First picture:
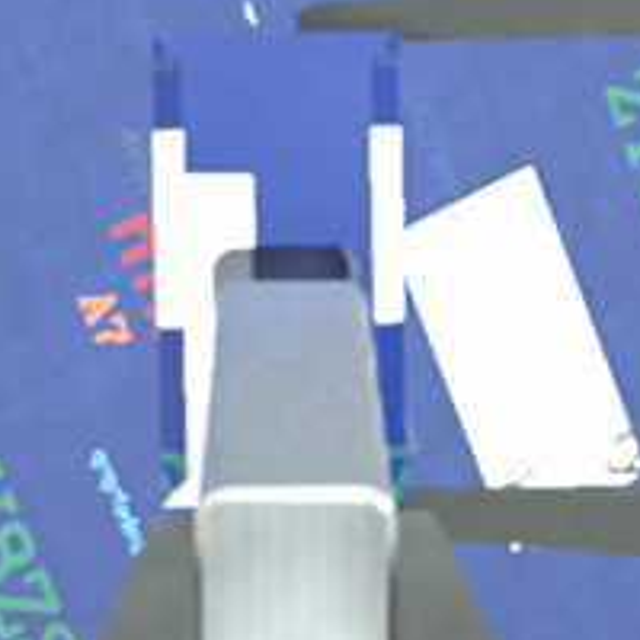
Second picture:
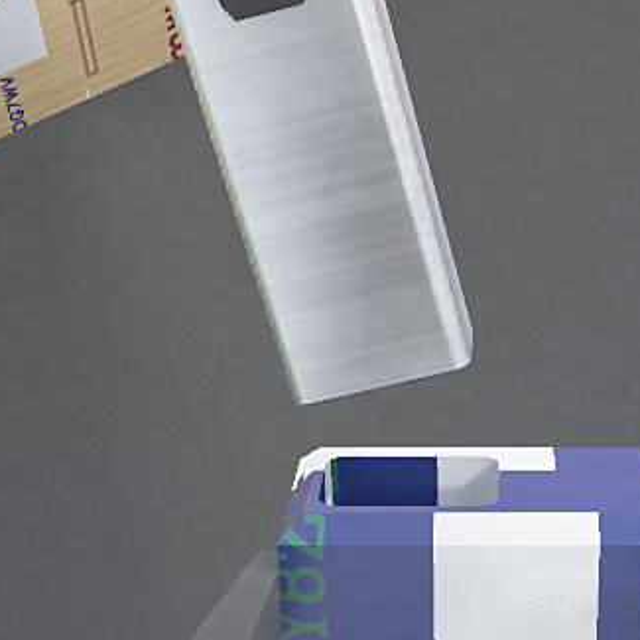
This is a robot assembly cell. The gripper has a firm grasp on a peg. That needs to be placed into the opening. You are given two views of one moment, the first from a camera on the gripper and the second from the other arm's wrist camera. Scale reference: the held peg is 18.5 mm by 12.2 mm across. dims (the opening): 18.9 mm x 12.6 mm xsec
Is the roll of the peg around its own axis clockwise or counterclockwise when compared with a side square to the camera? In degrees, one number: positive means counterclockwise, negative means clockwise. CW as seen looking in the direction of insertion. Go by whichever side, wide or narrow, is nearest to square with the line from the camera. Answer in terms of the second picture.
-10
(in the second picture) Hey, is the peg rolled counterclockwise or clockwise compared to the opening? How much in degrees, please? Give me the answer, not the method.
1° clockwise
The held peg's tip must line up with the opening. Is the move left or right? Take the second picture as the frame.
Right
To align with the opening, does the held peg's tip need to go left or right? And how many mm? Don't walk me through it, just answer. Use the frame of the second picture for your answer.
2.3 mm right
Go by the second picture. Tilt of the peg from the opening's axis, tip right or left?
Right
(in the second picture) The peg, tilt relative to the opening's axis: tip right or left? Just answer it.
Right
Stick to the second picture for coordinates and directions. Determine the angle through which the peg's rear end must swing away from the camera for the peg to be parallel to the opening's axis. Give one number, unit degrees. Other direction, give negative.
-2
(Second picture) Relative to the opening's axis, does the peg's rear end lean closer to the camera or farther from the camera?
Farther
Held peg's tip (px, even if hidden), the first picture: x=290, y=389
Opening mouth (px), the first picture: x=286, y=354
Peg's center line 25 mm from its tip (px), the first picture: x=292, y=495
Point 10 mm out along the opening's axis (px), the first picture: x=288, y=360
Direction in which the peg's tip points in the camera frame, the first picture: [-0.03, -0.26, 0.97]
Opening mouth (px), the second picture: x=410, y=480
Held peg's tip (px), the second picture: x=386, y=370
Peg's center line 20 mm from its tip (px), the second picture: x=332, y=184
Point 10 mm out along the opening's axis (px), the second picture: x=409, y=392
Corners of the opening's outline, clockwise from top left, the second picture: x=327, y=456, x=499, y=456, x=500, y=505, x=316, y=505
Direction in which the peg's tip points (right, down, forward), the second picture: [0.24, 0.91, 0.34]
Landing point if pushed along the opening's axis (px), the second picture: x=389, y=480
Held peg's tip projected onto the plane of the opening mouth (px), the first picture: x=287, y=381
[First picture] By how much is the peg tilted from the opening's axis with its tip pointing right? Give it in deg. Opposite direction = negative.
1
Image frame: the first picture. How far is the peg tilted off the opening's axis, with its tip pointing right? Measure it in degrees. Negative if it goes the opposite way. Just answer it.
1
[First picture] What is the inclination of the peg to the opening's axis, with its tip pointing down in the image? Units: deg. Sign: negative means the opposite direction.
-14
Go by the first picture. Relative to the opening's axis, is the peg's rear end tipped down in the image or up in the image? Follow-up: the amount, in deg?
14° down
